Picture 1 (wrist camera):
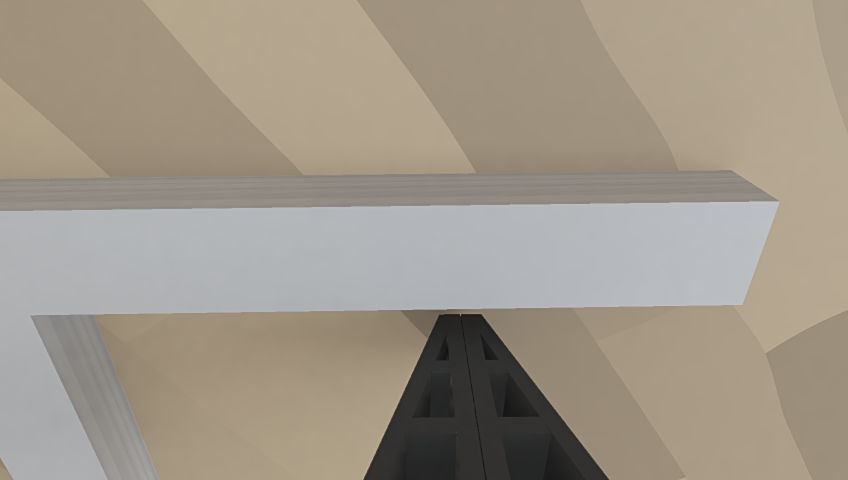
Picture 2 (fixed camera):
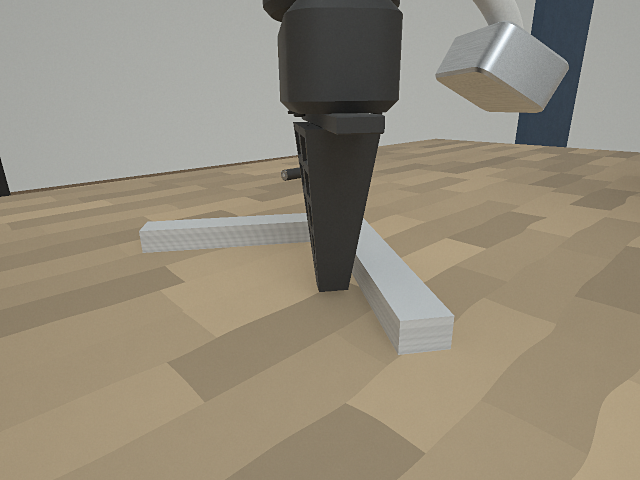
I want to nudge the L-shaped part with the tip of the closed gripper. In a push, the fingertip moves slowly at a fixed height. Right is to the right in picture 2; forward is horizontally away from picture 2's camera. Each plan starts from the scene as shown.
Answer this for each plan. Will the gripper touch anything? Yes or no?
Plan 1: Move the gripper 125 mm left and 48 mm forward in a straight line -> No
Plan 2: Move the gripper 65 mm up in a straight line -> No
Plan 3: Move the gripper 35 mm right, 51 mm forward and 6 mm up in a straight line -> Yes
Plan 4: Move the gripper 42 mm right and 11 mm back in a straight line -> Yes
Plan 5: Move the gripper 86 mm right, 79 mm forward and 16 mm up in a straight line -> Yes
